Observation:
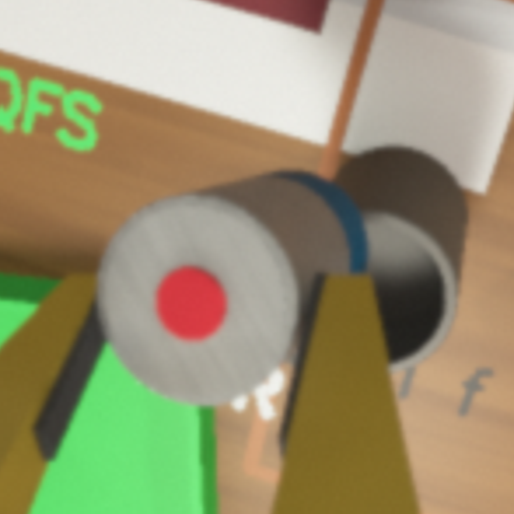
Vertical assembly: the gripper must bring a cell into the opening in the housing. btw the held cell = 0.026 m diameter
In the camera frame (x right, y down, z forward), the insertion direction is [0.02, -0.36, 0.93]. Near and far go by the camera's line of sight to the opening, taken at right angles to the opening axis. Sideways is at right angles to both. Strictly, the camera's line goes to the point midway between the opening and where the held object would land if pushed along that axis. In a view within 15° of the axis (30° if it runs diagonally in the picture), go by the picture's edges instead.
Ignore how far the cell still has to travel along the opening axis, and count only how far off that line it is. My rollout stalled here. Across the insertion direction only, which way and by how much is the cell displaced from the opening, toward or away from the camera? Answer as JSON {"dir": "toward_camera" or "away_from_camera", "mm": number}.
{"dir": "toward_camera", "mm": 3.6}
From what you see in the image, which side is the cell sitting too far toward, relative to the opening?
The left
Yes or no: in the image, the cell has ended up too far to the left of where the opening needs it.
Yes
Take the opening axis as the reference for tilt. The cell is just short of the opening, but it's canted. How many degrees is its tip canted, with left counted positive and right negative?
-7°
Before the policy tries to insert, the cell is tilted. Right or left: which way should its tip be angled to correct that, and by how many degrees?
Left, 7 degrees
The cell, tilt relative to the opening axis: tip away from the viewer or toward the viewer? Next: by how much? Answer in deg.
10° away
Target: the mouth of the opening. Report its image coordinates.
(368, 296)
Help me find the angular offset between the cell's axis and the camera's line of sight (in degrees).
16
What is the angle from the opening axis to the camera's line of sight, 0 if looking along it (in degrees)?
24
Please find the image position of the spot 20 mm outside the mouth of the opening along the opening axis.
(351, 346)
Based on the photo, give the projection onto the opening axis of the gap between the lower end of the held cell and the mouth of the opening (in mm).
2.7
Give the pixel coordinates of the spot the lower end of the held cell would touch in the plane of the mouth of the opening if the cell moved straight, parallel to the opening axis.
(295, 242)
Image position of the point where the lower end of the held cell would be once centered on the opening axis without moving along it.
(366, 302)
